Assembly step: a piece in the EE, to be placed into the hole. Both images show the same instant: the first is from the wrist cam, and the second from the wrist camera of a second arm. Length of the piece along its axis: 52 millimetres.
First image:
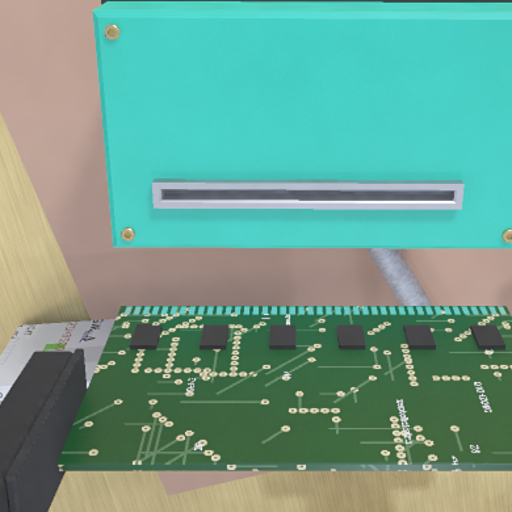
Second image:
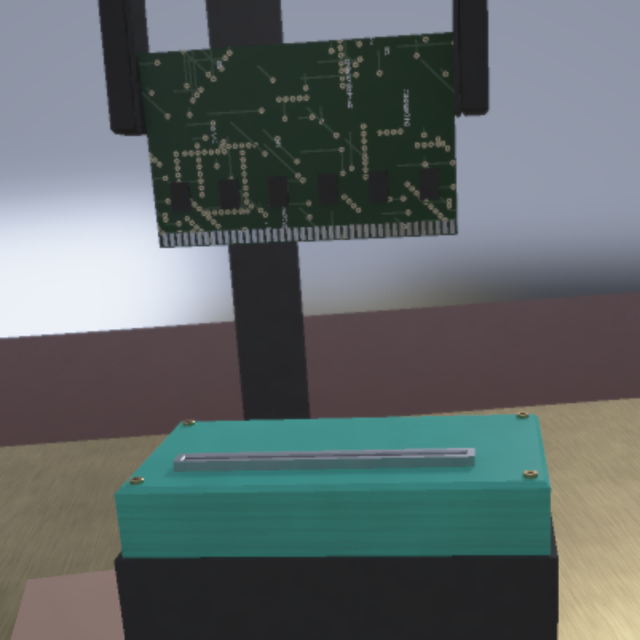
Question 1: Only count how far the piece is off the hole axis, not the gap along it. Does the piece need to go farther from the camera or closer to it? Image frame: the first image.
Closer to the camera, by 2.1 mm.

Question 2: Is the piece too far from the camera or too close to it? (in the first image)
Too far from the camera, by 2.1 mm.

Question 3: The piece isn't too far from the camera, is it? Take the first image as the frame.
Yes, it is.
